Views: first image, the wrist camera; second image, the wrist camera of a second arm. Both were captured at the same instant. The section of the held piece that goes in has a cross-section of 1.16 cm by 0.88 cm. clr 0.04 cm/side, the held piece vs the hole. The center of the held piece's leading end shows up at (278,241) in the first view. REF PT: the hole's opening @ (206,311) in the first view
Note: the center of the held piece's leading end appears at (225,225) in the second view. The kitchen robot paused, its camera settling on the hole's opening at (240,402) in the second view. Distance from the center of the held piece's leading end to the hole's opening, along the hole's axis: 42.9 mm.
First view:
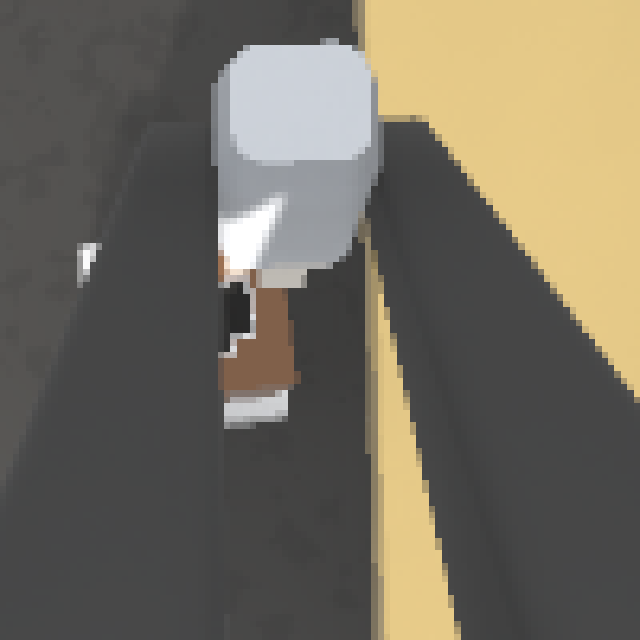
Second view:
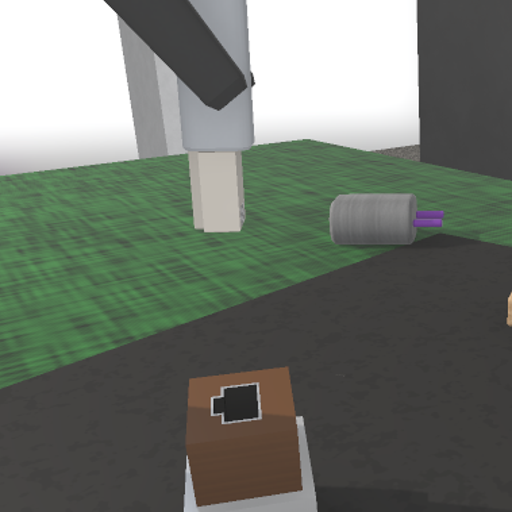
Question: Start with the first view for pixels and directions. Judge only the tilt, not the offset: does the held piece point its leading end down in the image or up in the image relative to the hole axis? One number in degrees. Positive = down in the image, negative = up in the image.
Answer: 1
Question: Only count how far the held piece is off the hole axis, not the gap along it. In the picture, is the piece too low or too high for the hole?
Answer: It's too high in the picture.
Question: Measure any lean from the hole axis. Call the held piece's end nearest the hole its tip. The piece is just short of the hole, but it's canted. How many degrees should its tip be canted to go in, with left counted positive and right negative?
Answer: +11°
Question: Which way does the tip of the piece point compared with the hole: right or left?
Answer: Right
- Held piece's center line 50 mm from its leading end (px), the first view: (299,109)
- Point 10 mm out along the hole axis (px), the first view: (220,300)
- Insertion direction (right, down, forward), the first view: [-0.21, 0.27, 0.94]
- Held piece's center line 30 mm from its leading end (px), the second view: (214,63)
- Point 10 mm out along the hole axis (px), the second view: (236,365)
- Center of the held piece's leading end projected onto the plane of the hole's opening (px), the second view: (247,403)
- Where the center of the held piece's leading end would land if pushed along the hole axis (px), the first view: (208,301)
